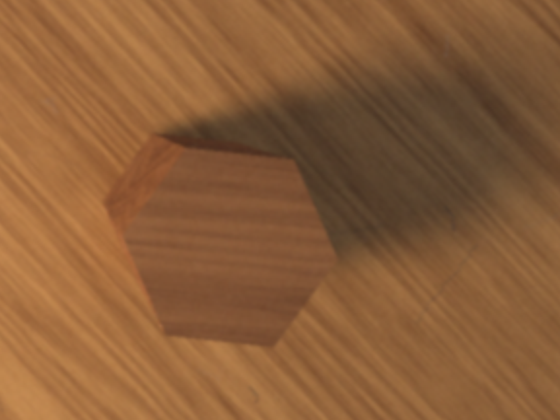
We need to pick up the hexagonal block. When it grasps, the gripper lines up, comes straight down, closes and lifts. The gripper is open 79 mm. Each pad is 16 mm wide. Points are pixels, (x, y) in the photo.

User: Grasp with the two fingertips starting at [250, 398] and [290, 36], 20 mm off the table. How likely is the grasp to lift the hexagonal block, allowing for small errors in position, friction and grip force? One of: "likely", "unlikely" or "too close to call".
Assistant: too close to call
